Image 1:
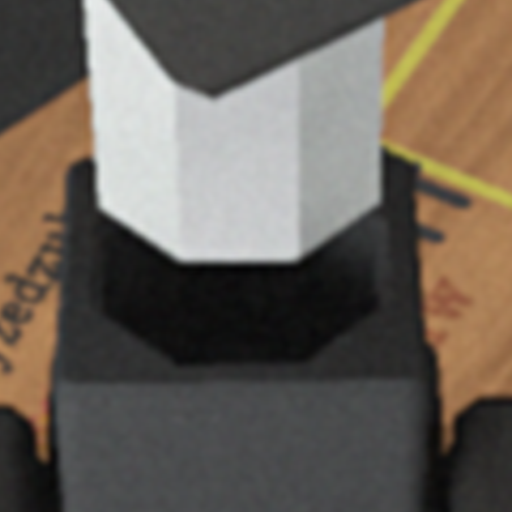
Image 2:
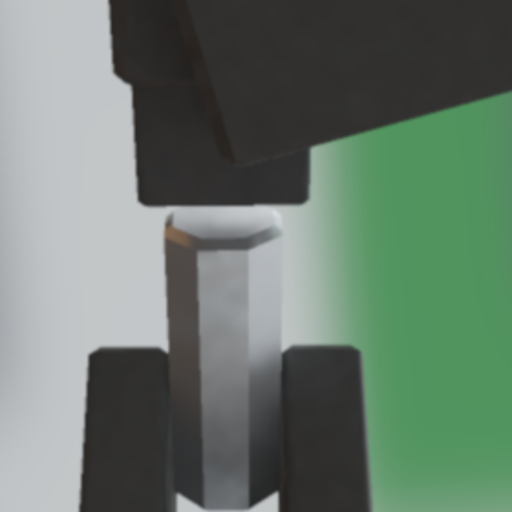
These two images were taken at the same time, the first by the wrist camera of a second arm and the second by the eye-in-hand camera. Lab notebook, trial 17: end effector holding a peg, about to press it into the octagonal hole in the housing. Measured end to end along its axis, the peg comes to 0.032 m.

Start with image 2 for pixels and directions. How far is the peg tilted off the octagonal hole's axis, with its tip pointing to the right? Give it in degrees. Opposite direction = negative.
0
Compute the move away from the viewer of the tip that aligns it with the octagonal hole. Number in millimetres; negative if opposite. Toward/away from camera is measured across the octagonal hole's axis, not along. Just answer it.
0.1
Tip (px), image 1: (239, 183)
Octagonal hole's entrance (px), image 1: (240, 262)
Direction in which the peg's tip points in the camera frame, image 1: [0.00, 0.69, 0.72]
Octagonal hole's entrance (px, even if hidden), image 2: (223, 175)
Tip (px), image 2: (223, 217)
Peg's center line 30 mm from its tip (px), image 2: (226, 469)
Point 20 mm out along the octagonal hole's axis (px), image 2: (226, 356)
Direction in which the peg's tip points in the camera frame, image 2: [-0.01, -0.85, -0.52]
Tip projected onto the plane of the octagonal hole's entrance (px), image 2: (222, 175)
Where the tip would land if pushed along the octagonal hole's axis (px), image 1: (241, 260)
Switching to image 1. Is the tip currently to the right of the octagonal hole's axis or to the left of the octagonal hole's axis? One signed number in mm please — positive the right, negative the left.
0.1
